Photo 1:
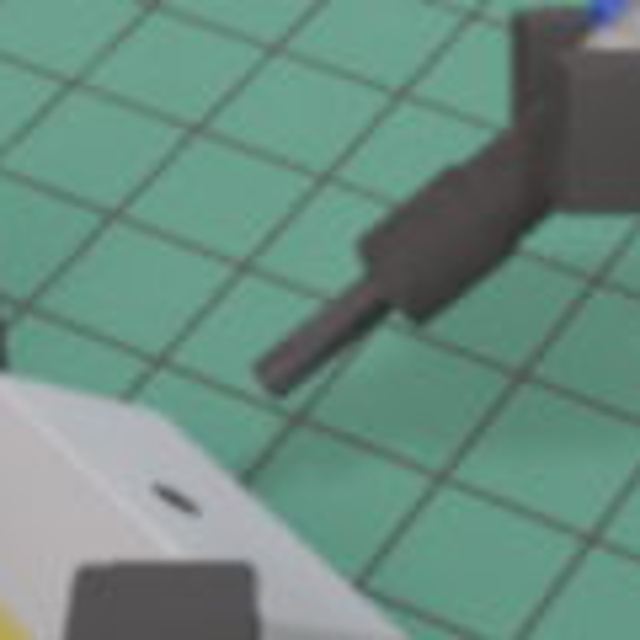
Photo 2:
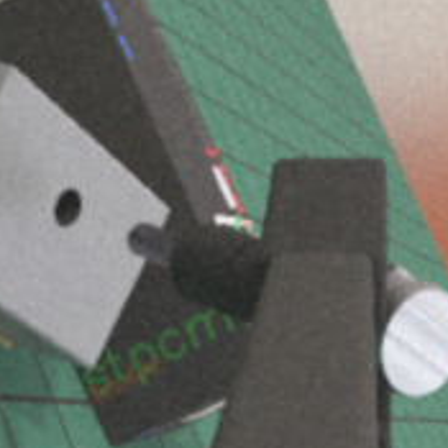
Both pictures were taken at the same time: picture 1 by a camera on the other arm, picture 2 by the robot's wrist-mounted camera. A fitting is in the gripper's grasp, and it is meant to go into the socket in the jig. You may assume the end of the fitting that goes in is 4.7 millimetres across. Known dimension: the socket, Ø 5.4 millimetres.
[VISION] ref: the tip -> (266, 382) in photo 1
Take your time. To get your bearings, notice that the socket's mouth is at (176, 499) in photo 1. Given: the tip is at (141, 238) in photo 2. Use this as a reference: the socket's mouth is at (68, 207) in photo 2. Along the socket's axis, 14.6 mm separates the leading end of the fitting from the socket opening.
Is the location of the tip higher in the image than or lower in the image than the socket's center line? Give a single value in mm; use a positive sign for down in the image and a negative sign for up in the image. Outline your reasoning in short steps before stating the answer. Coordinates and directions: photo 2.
Tip at (141, 238), socket at (68, 207)
Gap along the axis ≈ 14.6 mm
Pushed straight in, it lands at (59, 215)
Its miss has a component of 9.8 px down in the image
Scale that way ≈ 7.16 px/mm
Offset = 9.8 / 7.16 = 1.4 mm
Answer: 1.4
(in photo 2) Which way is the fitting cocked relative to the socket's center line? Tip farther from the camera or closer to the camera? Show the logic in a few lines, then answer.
If it were straight, the fitting would be seen about 53° from end-on
It's seen about 33° from end-on
Its tail end leans 53 - 33 = 20° closer to the camera, so its tip points farther from the camera
Answer: farther
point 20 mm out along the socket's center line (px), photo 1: (278, 328)
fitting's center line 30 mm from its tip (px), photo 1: (506, 190)
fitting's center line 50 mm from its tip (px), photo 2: (371, 323)
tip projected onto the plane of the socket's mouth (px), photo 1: (192, 506)
